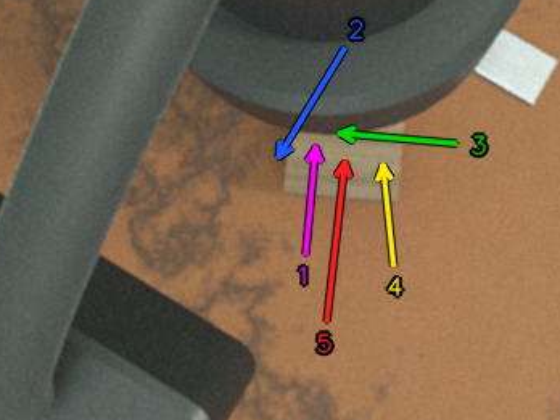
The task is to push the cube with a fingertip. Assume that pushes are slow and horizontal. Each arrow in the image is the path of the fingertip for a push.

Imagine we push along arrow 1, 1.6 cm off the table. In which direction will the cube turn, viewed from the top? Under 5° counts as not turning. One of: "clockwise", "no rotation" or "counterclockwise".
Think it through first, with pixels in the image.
The push goes from [305, 253] to [315, 147].
In the image, it goes mostly up.
The center of mass is at [346, 146].
The push's line passes left of the center of mass.
Pushing up, left of the center of mass, turns it clockwise.
Answer: clockwise
